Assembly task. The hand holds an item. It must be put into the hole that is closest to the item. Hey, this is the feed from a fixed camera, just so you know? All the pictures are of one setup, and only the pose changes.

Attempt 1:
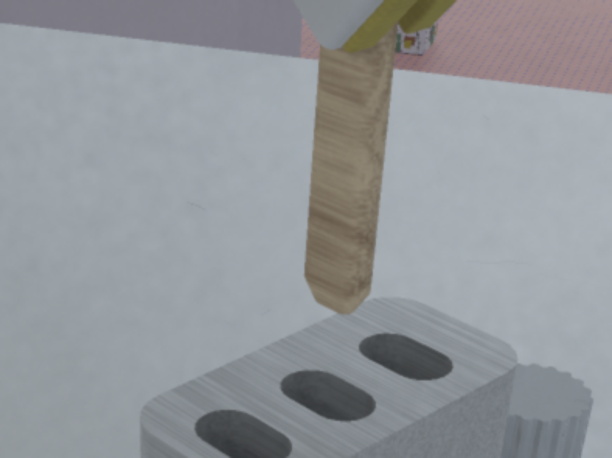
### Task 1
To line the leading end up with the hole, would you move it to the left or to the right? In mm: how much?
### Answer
0 mm

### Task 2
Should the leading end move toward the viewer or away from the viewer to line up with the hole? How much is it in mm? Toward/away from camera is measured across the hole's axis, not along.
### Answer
0 mm
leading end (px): (335, 304)

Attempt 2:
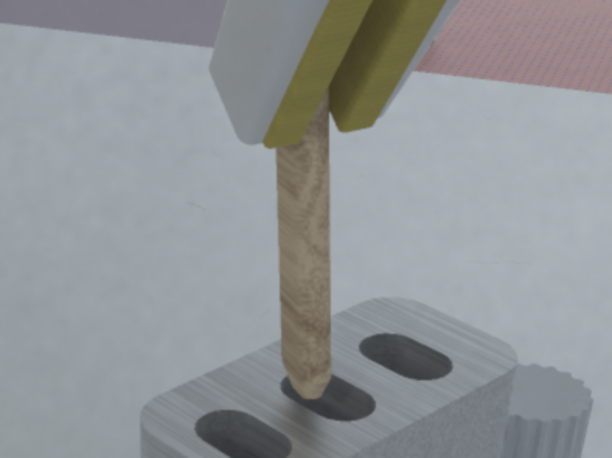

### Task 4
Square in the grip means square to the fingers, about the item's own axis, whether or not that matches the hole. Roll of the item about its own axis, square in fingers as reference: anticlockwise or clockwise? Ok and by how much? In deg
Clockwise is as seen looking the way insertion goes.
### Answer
clockwise, 6.6°

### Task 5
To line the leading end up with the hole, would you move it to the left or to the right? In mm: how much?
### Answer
right, 4 mm

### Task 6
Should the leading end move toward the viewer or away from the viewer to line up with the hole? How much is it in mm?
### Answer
away, 2 mm
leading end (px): (306, 389)
